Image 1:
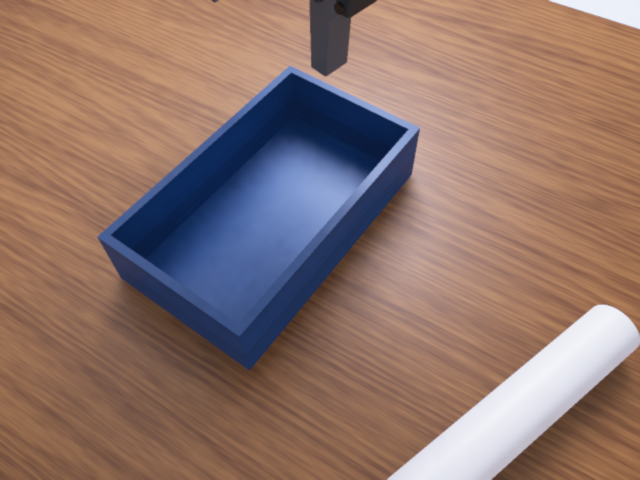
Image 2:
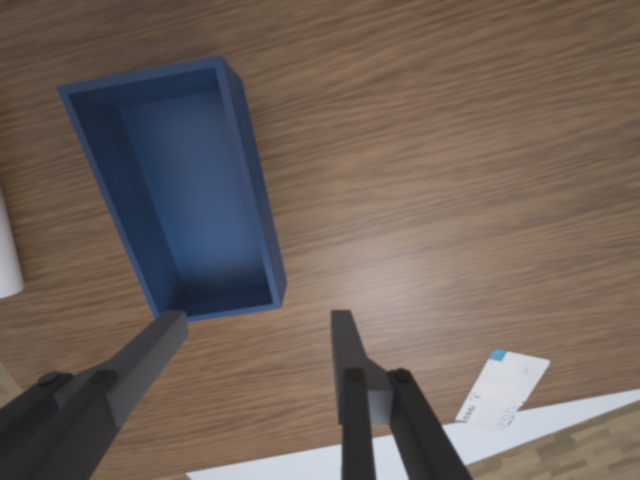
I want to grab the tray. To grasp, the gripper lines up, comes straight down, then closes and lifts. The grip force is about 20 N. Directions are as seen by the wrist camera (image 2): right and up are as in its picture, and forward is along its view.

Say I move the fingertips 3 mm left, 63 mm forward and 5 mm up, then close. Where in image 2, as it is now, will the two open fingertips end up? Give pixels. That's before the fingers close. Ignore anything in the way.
(229, 287) and (322, 286)

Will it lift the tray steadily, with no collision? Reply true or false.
false

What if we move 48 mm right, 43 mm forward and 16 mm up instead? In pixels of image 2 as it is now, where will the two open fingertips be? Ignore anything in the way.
(297, 276) and (401, 276)

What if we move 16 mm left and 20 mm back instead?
(119, 340) and (292, 338)

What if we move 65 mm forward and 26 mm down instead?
(235, 328) and (326, 328)

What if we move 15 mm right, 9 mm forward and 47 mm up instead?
(225, 225) and (358, 225)
